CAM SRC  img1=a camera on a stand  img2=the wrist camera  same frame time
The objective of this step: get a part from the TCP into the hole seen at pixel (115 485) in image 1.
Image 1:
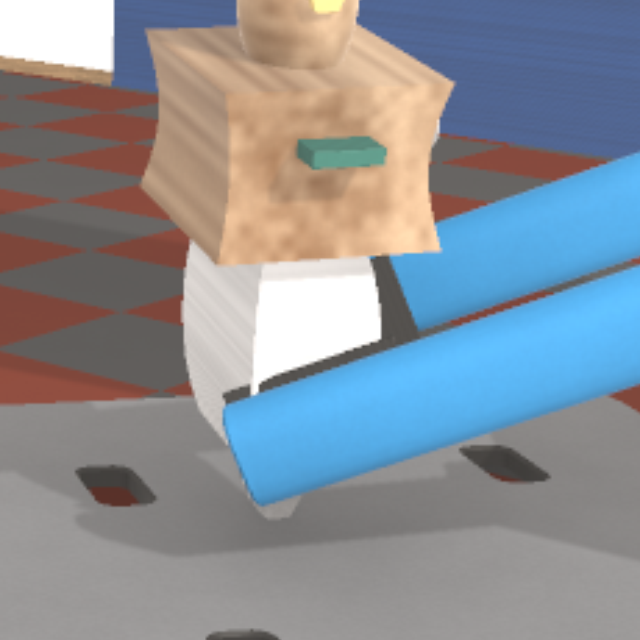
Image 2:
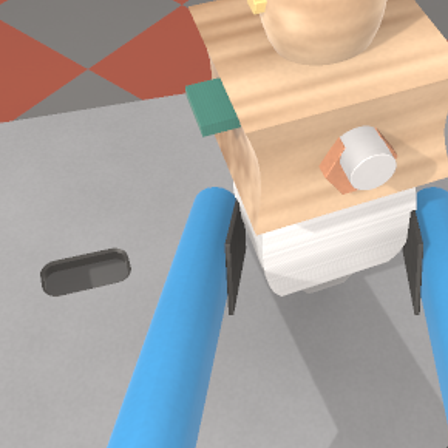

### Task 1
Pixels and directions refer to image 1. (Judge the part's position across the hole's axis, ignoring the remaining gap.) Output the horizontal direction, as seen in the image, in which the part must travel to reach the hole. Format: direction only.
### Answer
left
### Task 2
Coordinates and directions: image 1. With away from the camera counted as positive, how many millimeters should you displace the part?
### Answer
10.4 mm
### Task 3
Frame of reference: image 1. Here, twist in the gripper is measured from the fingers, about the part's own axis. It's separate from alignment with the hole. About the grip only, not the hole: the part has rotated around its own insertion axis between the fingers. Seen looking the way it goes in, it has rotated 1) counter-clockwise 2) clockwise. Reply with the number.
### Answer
1
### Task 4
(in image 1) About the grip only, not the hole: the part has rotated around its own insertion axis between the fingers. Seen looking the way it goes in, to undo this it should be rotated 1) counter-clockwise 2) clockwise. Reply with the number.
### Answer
2
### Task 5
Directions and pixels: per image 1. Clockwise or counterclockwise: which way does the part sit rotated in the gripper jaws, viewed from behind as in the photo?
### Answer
Counterclockwise
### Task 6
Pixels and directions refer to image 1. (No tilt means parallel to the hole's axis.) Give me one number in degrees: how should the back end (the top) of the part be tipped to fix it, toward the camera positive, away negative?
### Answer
-6°
